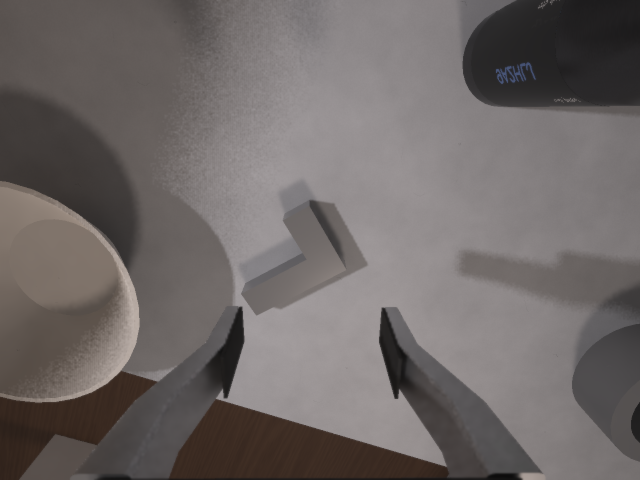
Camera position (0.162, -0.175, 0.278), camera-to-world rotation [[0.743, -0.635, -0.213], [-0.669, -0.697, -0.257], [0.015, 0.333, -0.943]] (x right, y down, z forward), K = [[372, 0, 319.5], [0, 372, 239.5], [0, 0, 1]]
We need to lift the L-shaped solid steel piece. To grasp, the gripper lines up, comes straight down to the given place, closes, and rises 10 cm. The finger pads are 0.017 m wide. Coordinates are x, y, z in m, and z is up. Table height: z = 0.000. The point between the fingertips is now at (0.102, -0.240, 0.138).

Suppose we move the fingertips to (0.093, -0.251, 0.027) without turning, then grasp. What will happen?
The fingers miss it, and close on air.

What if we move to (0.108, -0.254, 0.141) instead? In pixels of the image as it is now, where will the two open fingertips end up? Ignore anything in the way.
(275, 339) and (411, 340)

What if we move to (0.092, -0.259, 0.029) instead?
(279, 267) and (360, 267)

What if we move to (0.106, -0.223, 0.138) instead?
(220, 292) and (361, 293)

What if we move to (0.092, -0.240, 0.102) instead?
(242, 297) and (354, 298)

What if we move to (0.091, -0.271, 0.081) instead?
(284, 315) and (382, 316)

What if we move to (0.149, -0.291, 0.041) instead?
(369, 254) and (455, 255)

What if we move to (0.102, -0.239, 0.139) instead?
(242, 323) and (379, 324)

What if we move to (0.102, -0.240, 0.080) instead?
(261, 269) and (363, 269)
